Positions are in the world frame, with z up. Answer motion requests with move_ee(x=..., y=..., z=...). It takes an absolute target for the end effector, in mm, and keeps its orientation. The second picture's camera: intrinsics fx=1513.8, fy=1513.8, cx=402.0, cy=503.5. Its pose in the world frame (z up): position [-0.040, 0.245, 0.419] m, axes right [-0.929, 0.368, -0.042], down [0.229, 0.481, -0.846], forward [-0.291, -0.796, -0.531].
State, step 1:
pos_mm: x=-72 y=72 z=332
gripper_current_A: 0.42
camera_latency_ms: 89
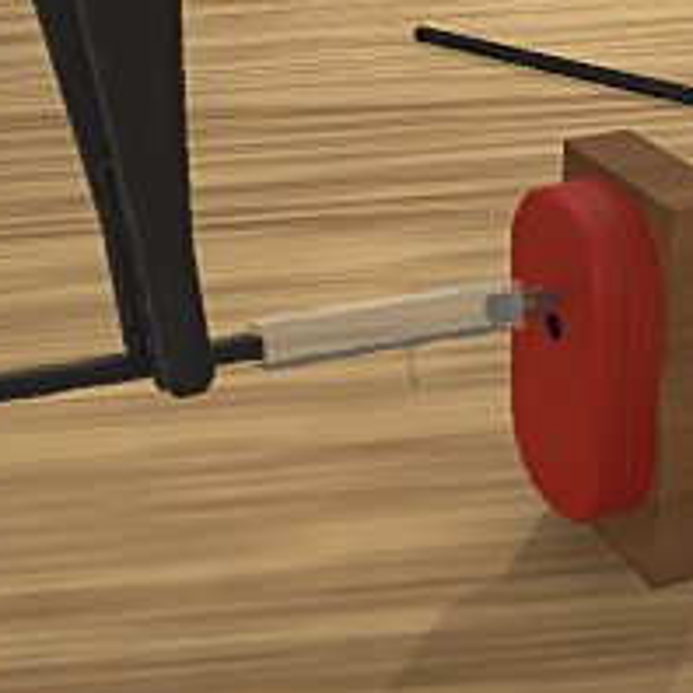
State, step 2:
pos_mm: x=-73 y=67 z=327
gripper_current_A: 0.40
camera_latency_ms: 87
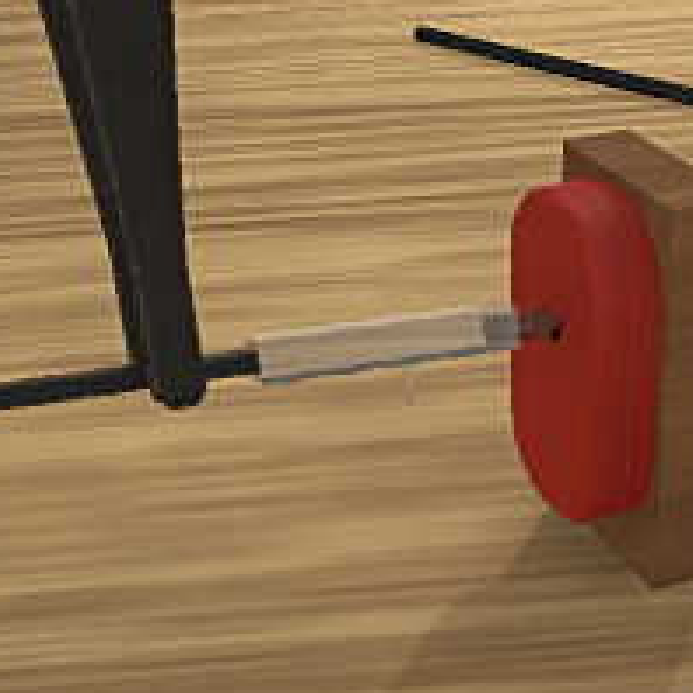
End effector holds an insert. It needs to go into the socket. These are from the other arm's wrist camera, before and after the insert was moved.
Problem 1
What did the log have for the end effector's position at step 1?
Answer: x=-72 y=72 z=332
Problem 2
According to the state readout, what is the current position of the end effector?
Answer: x=-73 y=67 z=327
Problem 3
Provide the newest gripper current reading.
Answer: 0.40 A
